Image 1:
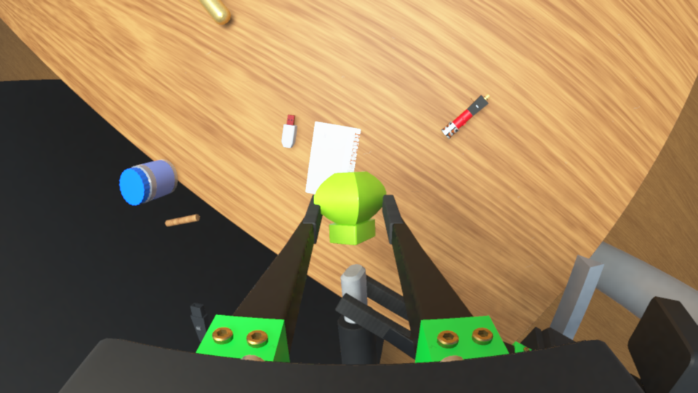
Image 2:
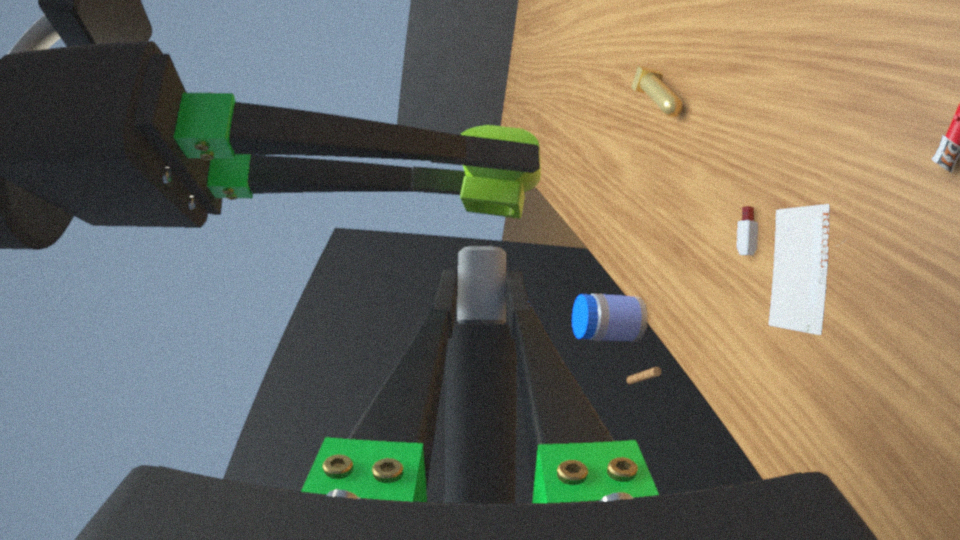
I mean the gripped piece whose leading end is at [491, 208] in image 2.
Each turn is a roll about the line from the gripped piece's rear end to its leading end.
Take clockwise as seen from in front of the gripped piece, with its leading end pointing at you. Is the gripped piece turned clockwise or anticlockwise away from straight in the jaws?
Anticlockwise
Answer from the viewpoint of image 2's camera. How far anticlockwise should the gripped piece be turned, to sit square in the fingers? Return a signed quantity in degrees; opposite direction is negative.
-28
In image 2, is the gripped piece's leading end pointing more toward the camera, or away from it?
Toward
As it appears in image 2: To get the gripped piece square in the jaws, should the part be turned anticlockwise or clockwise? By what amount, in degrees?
Clockwise, 28 deg
